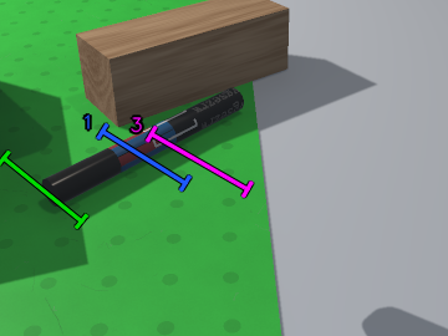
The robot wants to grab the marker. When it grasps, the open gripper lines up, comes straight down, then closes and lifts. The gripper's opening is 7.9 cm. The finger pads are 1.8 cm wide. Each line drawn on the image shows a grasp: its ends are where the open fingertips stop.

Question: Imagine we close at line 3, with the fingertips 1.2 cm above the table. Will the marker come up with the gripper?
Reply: No.
